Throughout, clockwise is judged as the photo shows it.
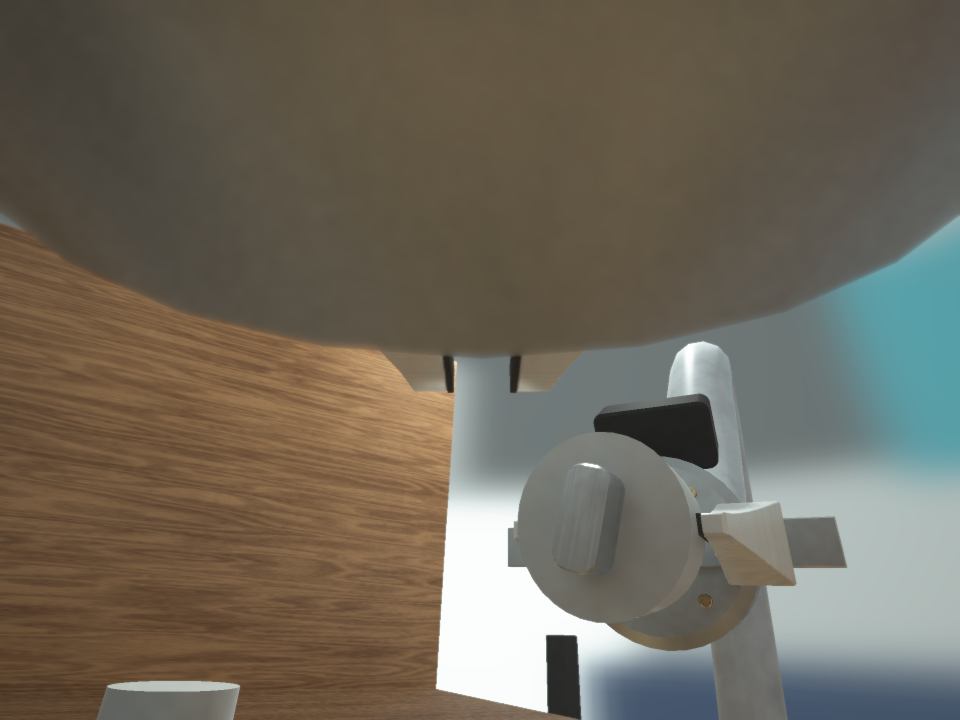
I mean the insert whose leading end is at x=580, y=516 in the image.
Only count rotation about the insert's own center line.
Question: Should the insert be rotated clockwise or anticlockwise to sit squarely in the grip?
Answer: anticlockwise
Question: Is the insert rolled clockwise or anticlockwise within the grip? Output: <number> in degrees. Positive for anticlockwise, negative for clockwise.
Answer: -14.6
